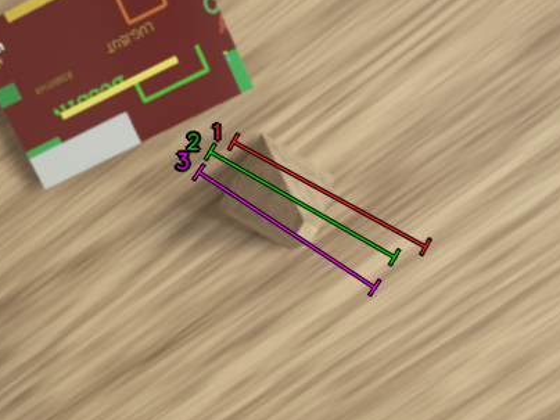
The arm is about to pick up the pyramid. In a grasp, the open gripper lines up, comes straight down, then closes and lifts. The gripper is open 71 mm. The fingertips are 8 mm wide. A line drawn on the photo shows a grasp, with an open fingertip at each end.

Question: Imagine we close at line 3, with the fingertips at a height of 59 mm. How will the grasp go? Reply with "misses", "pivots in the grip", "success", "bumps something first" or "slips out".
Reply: success
